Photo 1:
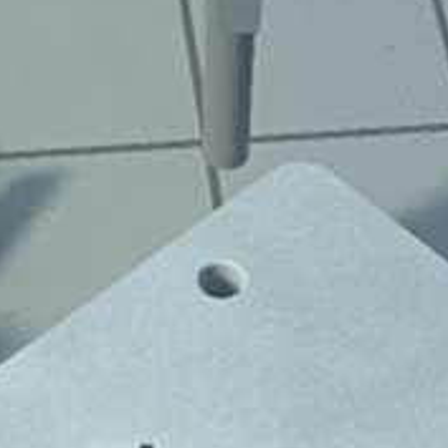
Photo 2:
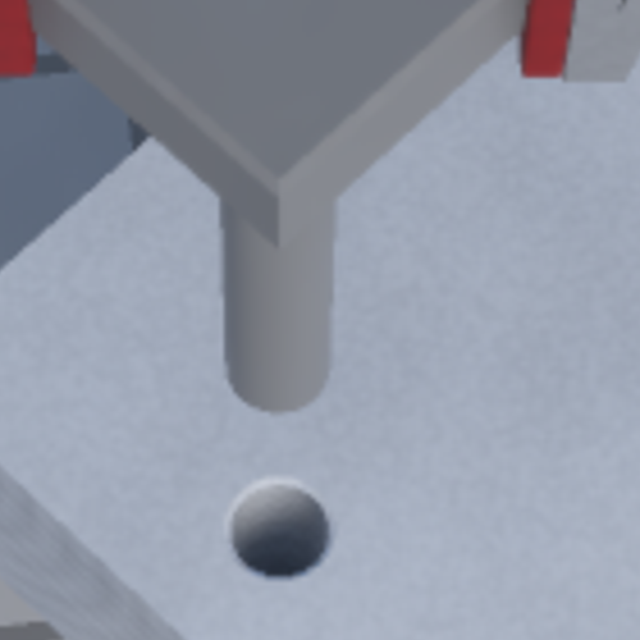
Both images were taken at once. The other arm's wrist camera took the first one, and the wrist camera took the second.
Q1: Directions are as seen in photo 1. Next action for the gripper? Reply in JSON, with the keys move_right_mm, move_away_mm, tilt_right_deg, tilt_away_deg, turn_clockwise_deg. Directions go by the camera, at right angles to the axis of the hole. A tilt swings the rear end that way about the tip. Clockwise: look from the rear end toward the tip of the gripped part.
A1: {"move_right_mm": 0.0, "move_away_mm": -0.1, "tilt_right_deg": 0, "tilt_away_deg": 0, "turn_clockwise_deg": 0}
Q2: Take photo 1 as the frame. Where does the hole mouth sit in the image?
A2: (221, 279)
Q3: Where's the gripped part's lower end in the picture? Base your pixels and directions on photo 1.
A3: (225, 152)
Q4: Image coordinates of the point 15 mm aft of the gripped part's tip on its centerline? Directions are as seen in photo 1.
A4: (228, 67)
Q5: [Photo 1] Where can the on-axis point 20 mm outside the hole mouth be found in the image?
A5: (224, 184)
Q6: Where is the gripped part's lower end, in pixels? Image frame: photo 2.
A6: (277, 365)
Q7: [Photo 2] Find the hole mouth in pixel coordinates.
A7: (279, 528)
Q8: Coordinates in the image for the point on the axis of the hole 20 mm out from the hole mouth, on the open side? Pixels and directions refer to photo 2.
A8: (279, 404)
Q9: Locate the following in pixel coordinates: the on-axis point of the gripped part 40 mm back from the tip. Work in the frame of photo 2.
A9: (277, 14)
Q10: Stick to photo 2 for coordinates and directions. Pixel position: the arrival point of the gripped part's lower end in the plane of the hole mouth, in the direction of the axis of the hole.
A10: (277, 529)
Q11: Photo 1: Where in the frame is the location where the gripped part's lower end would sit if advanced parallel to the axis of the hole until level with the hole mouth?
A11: (221, 278)
